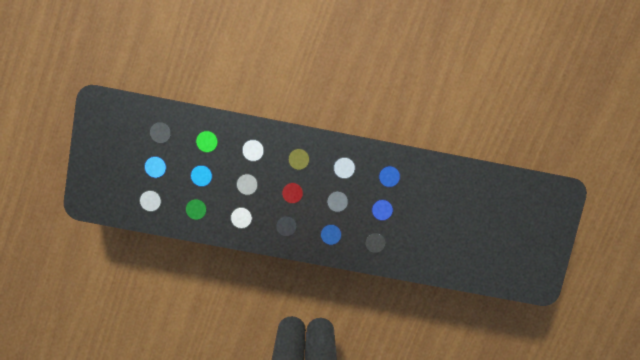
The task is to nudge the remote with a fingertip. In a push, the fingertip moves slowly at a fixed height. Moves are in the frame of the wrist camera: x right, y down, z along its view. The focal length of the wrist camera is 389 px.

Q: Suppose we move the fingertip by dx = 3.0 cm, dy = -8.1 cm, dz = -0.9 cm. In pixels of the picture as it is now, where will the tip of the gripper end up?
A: [388, 116]

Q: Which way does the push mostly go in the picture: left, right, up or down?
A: up

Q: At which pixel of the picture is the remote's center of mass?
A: [325, 195]

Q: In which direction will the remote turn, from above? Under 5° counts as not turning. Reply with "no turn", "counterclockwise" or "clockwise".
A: counterclockwise
